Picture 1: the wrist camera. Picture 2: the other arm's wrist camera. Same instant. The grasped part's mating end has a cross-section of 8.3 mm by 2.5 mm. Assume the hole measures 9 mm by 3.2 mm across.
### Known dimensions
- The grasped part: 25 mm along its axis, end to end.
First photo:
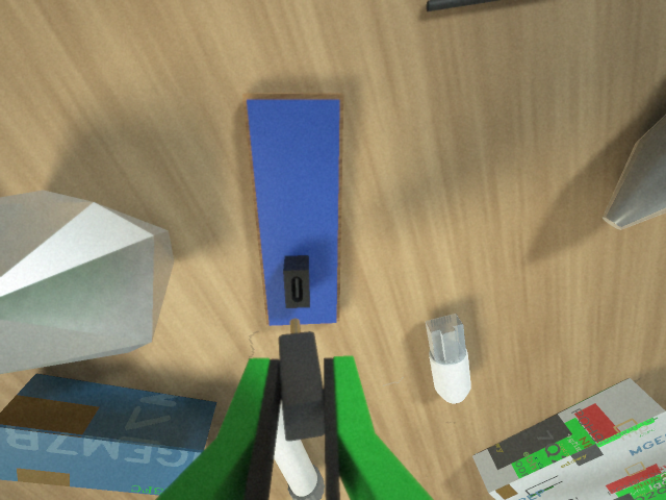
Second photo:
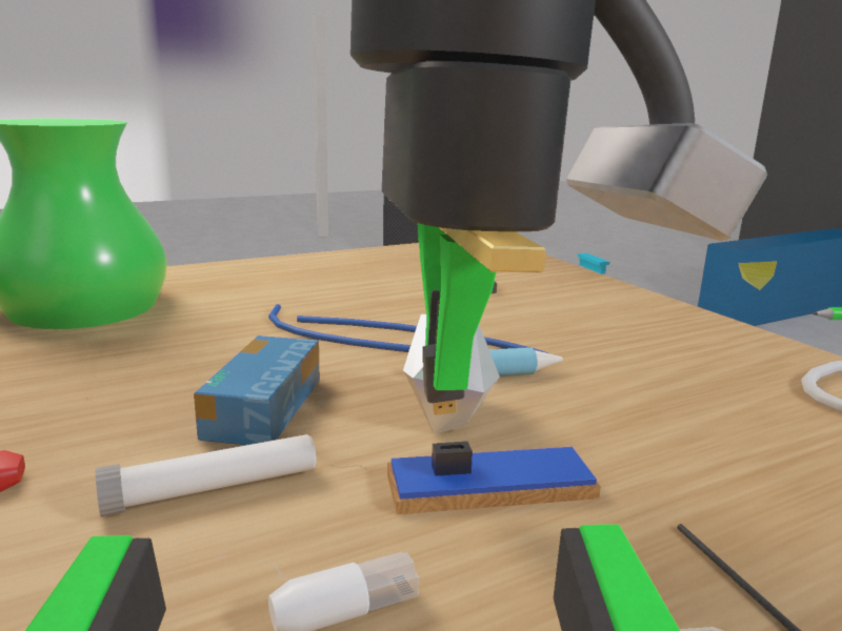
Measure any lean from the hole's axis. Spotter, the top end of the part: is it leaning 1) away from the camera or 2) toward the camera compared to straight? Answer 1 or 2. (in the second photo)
2
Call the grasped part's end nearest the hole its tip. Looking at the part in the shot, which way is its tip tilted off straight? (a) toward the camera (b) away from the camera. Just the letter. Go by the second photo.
b
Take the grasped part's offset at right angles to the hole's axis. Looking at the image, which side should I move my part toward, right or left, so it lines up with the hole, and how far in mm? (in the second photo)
Right, 3.0 mm
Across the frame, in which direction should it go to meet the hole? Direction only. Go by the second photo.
right
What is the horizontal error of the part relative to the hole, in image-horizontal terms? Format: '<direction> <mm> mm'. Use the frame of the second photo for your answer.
left 3.0 mm
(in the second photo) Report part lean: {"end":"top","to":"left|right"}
{"end":"top","to":"left"}
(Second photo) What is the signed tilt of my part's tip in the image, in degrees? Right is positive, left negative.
4.4°
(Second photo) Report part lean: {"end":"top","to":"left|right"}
{"end":"top","to":"left"}
